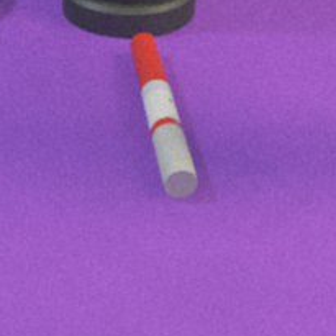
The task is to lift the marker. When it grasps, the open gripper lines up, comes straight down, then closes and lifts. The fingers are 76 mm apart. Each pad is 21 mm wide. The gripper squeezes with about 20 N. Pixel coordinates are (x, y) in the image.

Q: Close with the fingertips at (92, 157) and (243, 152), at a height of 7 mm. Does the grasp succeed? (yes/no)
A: yes
